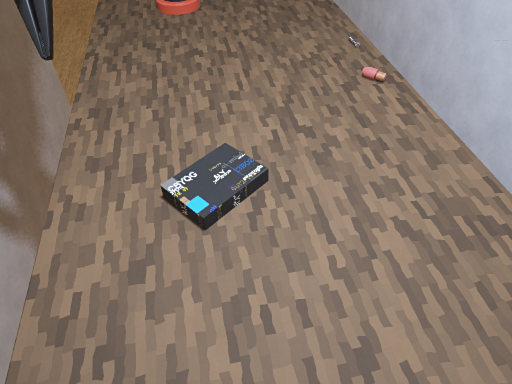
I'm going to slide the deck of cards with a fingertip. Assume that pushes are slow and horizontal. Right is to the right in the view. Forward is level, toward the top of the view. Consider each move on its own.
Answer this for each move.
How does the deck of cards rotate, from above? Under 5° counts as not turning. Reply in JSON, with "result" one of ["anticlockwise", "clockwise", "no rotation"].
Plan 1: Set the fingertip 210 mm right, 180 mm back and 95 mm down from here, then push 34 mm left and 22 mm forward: {"result": "clockwise"}
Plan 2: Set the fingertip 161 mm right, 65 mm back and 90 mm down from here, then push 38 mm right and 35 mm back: {"result": "clockwise"}
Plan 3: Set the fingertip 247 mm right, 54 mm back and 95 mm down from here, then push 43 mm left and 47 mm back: {"result": "no rotation"}
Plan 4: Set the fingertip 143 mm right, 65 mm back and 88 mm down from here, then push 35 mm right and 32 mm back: {"result": "no rotation"}
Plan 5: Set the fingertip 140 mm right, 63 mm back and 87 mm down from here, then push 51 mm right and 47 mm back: {"result": "no rotation"}
